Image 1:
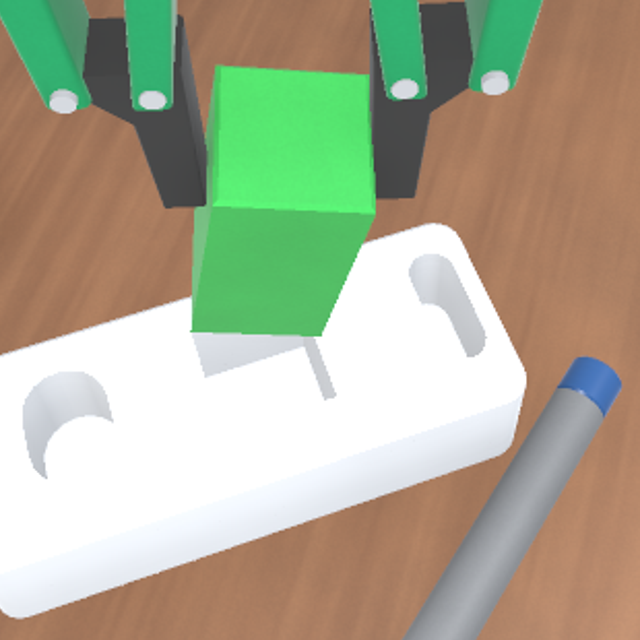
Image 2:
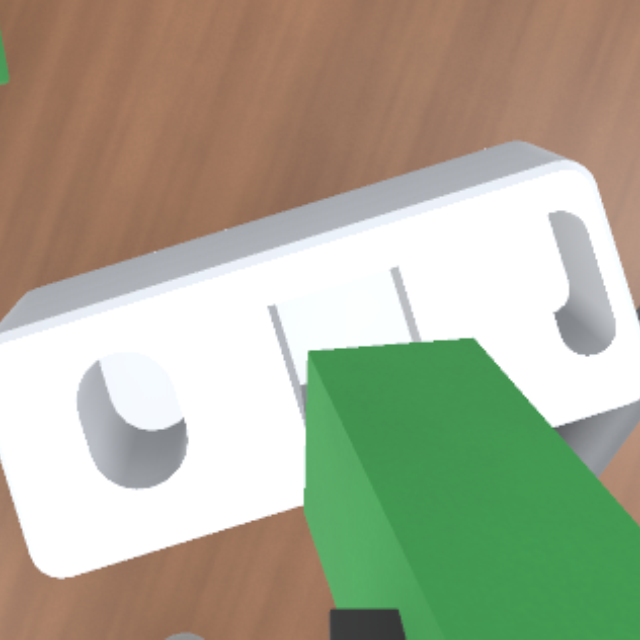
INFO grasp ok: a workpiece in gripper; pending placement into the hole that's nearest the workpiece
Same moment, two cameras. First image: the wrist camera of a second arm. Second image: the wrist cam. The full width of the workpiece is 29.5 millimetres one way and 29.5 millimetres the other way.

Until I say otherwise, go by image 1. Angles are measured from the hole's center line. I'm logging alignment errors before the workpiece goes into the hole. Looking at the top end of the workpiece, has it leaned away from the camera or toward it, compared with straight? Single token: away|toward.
toward

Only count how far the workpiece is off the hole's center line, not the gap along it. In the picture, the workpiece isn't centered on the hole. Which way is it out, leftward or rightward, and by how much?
Rightward, 1.5 mm

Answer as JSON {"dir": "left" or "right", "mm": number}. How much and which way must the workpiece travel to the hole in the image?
{"dir": "left", "mm": 1.5}

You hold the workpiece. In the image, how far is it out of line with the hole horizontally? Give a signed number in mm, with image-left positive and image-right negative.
-1.5 mm

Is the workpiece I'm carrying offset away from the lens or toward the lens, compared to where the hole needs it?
It's offset away from the lens.

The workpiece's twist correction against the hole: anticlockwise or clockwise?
The twist correction is anticlockwise.

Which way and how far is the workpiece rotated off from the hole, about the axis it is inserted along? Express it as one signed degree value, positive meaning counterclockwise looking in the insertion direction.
-17°

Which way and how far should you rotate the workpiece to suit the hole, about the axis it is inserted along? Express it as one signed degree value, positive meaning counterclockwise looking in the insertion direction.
+17°

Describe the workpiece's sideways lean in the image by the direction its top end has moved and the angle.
Right, 9°

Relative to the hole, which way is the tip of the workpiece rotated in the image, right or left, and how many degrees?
Left, 9 degrees
